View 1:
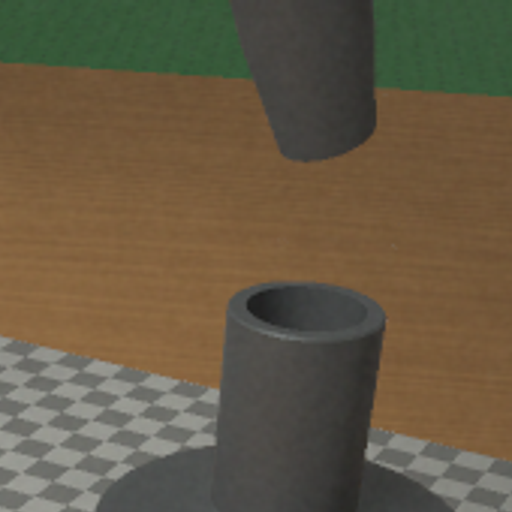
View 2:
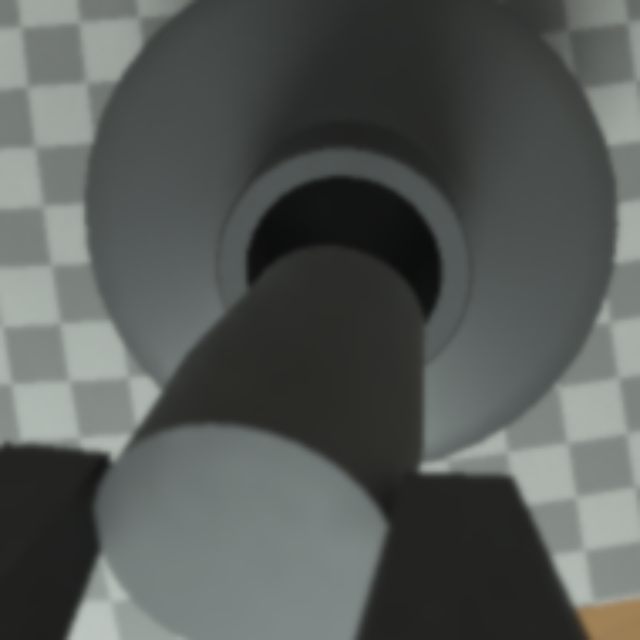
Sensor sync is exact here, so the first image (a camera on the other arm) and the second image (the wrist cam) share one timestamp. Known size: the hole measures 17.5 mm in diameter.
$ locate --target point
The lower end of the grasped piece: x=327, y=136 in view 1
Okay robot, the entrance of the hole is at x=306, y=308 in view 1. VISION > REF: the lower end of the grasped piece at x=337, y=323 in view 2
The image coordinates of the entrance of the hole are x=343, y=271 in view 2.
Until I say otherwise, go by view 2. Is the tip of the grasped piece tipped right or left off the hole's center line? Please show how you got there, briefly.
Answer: Tip at x=337, y=323
20 mm back along its center line: x=277, y=468
If it were straight, that would be at x=330, y=385
The difference has a component of 54.4 px left
At about 16.09 px/mm, that's 54.4 / 16.09 = 3.4 mm
Its tail end leans asin(3.4 / 20) = 10° that way, so its tip points right
So: right
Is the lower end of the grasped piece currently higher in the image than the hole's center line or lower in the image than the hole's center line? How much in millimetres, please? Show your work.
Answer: Tip at x=337, y=323, hole at x=343, y=271
Gap along the axis ≈ 23.5 mm
Pushed straight in, it lands at x=343, y=271
Its miss has a component of 0.8 px down in the image
Scale that way ≈ 10.89 px/mm
Offset = 0.8 / 10.89 = 0.1 mm
So: lower, 0.1 mm
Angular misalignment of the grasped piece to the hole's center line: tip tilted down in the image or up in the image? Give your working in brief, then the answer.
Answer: Tip at x=337, y=323
20 mm back along its center line: x=277, y=468
If it were straight, that would be at x=330, y=385
The difference has a component of 89.5 px down in the image
At about 14.88 px/mm, that's 89.5 / 14.88 = 6.0 mm
Its tail end leans asin(6.0 / 20) = 17° that way, so its tip points up in the image
So: up
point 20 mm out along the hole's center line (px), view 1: x=324, y=163
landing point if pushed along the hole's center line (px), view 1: x=306, y=308
